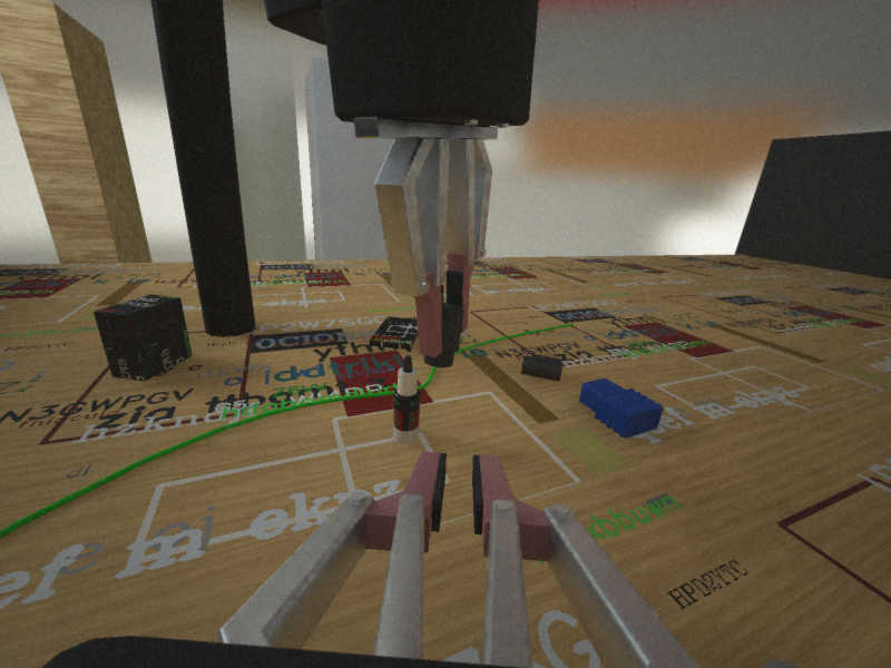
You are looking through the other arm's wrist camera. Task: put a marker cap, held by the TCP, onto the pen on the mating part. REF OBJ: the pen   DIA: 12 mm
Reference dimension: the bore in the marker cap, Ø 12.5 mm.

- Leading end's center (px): (438, 362)
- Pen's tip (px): (408, 356)
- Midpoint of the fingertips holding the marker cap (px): (445, 339)
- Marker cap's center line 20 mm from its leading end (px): (442, 328)
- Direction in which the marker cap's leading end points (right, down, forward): [-0.13, 0.96, 0.26]
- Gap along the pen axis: 1.1 mm
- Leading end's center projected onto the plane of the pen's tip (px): (438, 364)
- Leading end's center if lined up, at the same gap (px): (408, 354)

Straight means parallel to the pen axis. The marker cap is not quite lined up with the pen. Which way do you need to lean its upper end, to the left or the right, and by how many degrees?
To the left, 4°

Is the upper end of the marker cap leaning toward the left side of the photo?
No

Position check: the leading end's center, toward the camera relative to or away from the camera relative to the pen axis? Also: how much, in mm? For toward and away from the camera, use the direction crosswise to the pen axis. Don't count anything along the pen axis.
Toward, 8.8 mm

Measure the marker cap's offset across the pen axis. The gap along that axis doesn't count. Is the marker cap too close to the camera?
Yes.

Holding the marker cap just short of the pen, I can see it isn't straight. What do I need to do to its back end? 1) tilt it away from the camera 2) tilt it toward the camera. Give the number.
2

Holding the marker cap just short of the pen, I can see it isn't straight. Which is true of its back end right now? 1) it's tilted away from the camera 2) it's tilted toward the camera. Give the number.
1
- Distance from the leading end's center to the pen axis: 19.3 mm
